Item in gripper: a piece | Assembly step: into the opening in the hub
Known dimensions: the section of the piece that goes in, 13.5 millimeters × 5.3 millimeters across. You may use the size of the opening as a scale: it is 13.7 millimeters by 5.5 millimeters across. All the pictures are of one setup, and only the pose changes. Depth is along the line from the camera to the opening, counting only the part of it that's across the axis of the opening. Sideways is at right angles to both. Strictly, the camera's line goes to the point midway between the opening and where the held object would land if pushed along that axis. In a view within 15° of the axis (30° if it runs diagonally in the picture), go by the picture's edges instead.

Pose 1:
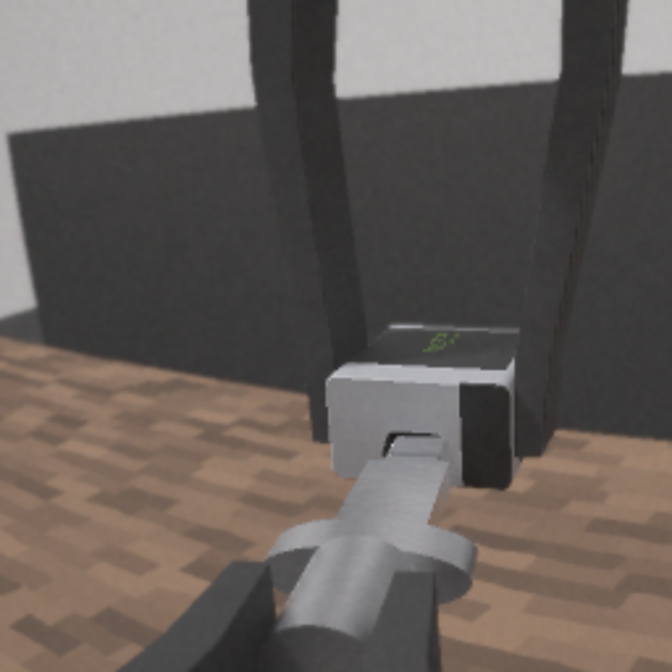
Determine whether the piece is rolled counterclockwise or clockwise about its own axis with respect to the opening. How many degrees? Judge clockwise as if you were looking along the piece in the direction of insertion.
0 degrees
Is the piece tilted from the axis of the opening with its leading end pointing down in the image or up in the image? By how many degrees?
Down, 1 degree
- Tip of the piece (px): (421, 448)
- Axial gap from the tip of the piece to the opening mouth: 2.0 mm

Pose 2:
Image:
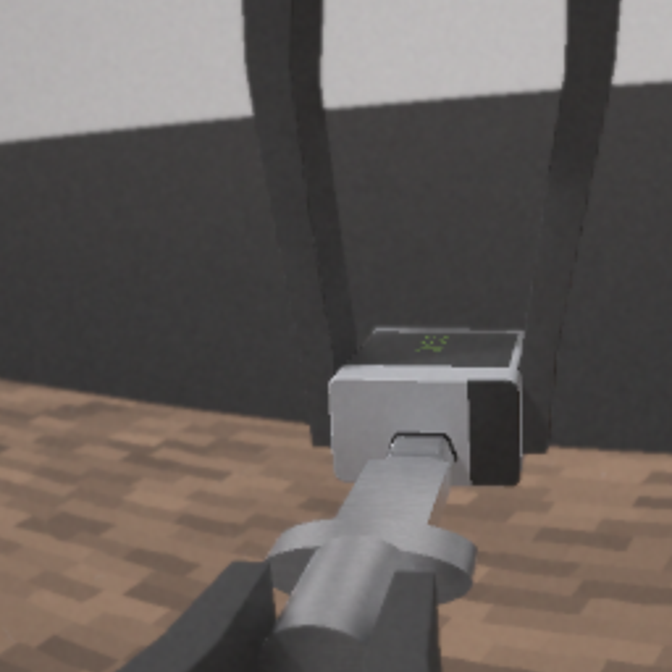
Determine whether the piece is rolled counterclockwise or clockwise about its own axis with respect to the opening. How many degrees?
0 degrees
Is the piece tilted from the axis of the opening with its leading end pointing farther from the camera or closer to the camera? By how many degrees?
0 degrees
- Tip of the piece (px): (421, 448)
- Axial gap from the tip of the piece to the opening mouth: 0.1 mm

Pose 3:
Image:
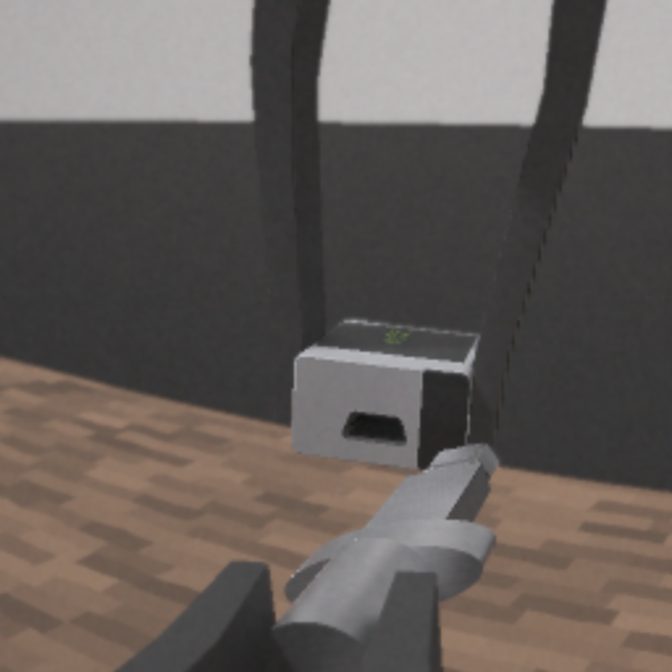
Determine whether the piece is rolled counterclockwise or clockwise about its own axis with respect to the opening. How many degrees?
Counterclockwise, 21 degrees
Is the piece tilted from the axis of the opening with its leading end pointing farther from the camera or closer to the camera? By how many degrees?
Closer, 4 degrees
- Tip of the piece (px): (466, 457)
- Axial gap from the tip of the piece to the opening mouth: 14.5 mm

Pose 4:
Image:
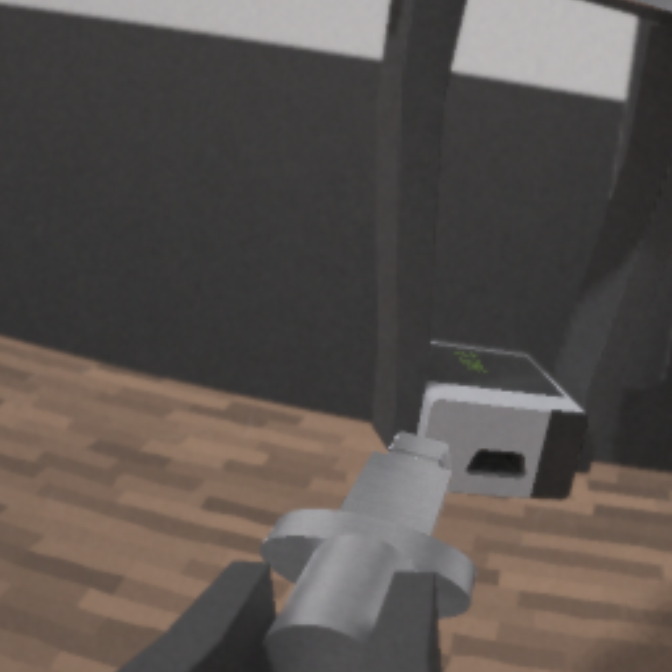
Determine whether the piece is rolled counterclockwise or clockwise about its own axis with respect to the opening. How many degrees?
0 degrees
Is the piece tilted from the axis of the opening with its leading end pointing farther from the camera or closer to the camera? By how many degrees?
Farther, 15 degrees
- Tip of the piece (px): (421, 448)
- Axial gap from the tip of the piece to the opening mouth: 17.8 mm

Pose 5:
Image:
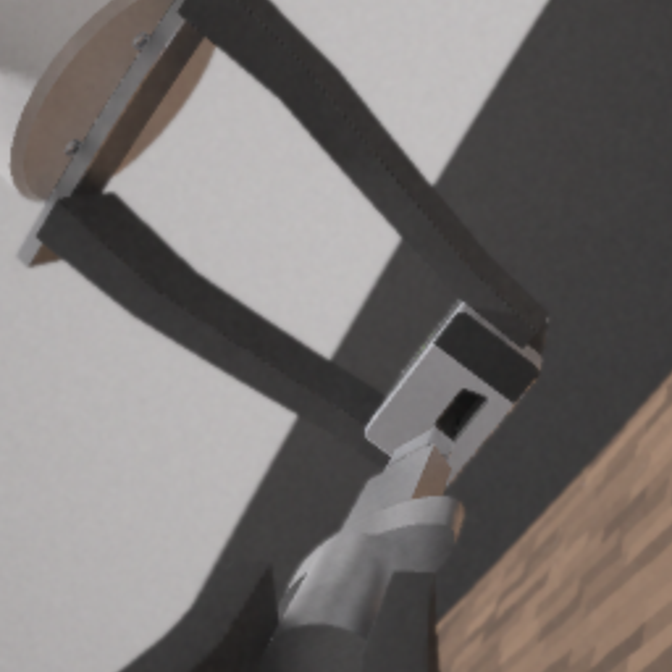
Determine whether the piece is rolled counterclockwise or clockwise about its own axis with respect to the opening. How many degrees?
Clockwise, 20 degrees
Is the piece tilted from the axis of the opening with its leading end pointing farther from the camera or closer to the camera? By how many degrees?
Farther, 2 degrees
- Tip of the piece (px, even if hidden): (421, 448)
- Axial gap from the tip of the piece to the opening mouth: 24.1 mm

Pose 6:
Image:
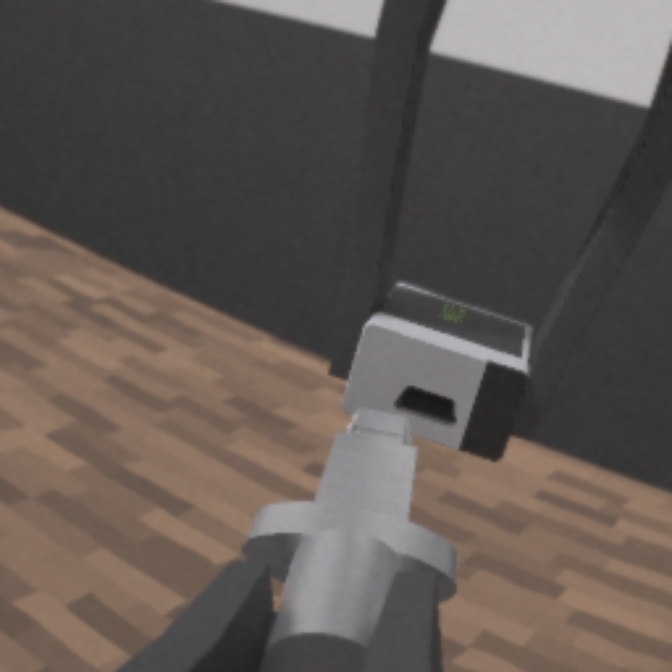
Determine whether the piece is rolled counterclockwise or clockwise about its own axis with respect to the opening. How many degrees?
Counterclockwise, 6 degrees
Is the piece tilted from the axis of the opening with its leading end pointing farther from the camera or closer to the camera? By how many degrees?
Closer, 1 degree
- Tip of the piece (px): (381, 423)
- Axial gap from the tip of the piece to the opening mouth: 25.4 mm

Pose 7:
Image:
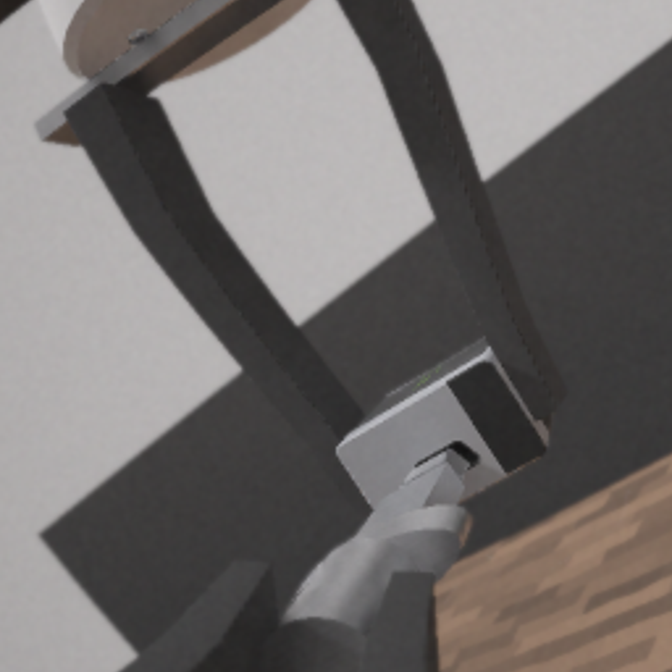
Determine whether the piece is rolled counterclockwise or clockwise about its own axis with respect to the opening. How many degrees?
0 degrees
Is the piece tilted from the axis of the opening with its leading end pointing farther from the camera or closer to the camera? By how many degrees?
0 degrees
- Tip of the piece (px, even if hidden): (437, 469)
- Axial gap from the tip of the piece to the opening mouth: 0.2 mm

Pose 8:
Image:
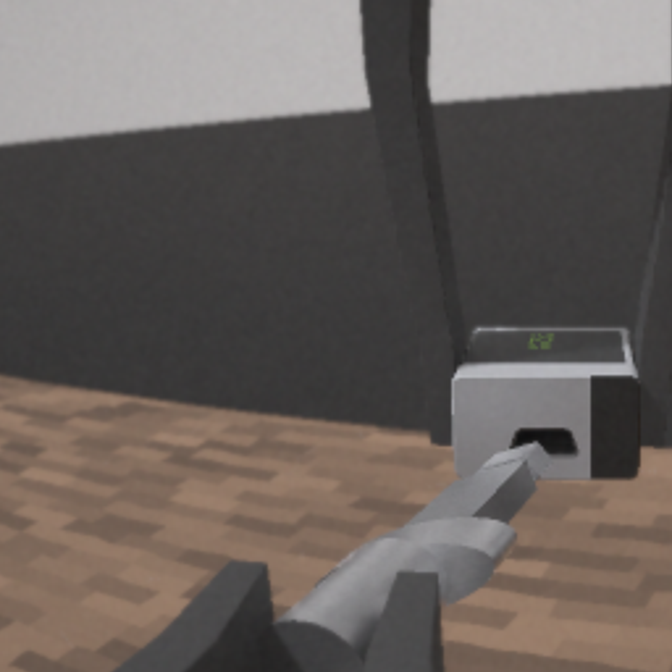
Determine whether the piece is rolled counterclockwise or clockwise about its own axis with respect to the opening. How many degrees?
Counterclockwise, 22 degrees
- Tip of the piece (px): (520, 459)
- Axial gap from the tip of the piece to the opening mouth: 8.9 mm
